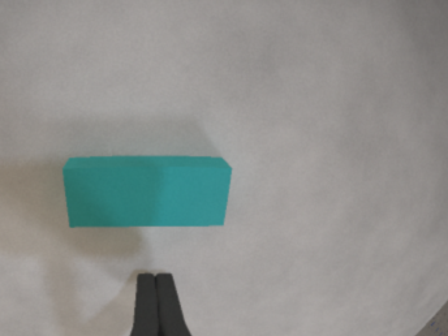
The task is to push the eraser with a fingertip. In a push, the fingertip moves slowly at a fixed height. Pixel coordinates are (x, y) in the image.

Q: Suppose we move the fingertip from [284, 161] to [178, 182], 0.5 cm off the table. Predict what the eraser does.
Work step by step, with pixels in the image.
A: In the image, it goes mostly left.
The center of mass is at [147, 190].
The push's line passes through the center of mass.
Pushing left, through the center of mass, slides it with almost no turn.
Answer: It slides along with almost no turn.
